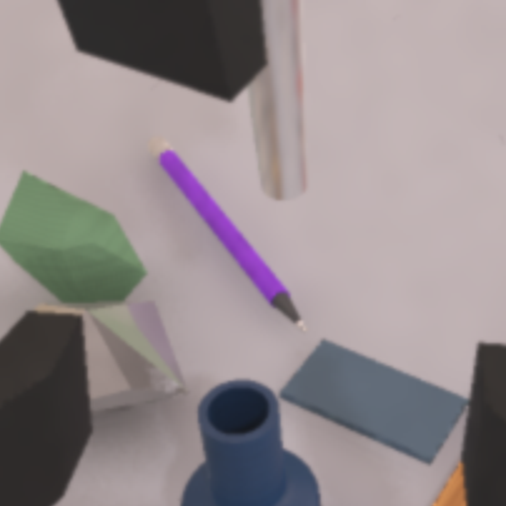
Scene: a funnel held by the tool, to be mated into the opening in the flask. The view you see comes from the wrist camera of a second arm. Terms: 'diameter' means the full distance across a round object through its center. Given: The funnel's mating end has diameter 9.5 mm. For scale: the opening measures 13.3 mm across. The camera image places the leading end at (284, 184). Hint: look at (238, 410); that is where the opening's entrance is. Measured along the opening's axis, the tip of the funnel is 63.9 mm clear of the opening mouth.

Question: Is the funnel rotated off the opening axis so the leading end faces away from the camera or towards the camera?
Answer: Away
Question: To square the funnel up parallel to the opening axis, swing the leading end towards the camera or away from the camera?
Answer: Towards
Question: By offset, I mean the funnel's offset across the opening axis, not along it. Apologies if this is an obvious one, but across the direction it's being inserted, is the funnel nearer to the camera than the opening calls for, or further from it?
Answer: nearer
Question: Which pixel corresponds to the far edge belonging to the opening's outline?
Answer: (236, 386)
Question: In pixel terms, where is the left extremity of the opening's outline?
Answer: (206, 413)
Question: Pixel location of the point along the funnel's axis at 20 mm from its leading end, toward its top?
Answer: (275, 85)
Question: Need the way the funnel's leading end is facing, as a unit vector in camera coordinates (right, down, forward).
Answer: [-0.01, 0.65, 0.76]
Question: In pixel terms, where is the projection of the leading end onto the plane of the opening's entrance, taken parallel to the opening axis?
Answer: (300, 427)
